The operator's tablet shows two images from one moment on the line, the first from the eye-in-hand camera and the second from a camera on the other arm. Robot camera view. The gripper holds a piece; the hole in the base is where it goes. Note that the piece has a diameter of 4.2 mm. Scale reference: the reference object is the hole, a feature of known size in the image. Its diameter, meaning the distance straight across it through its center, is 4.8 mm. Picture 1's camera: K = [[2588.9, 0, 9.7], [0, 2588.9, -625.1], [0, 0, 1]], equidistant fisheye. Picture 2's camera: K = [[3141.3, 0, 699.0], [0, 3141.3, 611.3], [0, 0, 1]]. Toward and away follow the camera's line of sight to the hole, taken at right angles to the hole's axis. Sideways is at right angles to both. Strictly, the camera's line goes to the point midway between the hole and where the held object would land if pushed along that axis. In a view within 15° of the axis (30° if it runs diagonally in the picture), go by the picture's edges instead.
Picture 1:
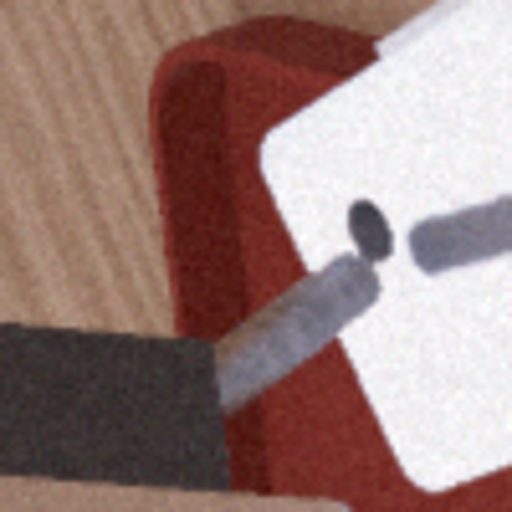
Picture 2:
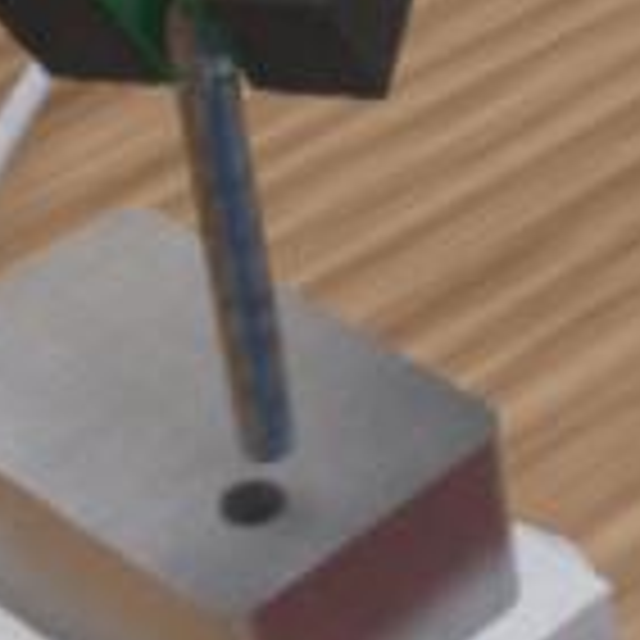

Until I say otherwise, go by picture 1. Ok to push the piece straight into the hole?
Not yet. Swing the piece's rear end 9.0° up in the image and 12.5° away from the camera, pivoting on its leading end. Shift the piece 2.5 mm up in the image and 0.5 mm away from the camera. Then push it straight in.
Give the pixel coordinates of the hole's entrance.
(369, 231)
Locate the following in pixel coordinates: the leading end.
(358, 278)
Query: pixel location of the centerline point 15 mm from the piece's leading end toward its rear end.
(223, 379)
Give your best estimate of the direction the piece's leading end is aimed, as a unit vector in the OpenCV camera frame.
[0.64, -0.15, 0.75]
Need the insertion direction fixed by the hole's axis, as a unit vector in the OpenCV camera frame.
[0.82, -0.13, 0.56]
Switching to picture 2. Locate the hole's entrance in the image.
(252, 502)
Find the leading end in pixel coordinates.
(270, 452)
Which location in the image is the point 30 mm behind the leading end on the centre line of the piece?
(198, 34)
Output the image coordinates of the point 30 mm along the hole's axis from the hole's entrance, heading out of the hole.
(180, 147)
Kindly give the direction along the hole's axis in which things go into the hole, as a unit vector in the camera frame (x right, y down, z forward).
[0.05, 0.72, 0.69]
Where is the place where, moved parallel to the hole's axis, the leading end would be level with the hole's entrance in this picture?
(275, 481)
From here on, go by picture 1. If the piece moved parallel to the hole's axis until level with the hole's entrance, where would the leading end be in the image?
(389, 264)
